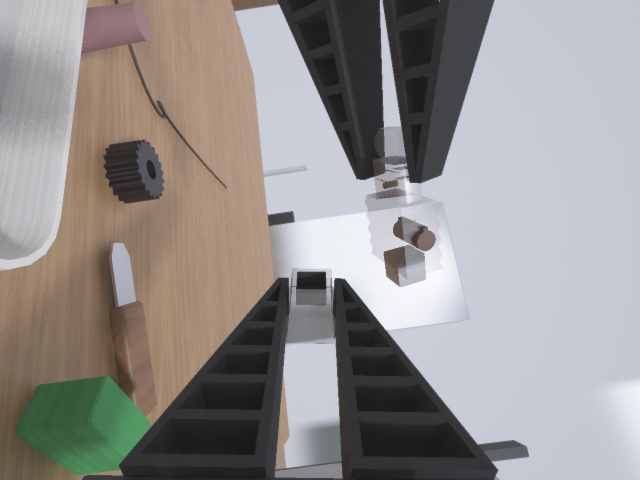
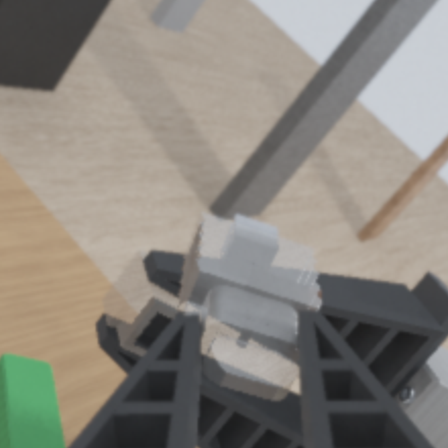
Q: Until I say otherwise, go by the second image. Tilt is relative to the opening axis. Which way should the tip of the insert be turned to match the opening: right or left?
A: Left
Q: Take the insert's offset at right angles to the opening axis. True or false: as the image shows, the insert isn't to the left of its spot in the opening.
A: True
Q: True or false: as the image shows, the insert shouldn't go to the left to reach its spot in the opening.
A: False
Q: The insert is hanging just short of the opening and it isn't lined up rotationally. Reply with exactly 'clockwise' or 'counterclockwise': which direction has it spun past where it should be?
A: counterclockwise
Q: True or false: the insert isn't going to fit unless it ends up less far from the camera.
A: False
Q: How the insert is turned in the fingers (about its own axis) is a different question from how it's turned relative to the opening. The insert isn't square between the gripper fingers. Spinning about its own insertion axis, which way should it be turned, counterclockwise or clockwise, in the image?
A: counterclockwise
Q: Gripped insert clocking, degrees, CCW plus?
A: -21.2°
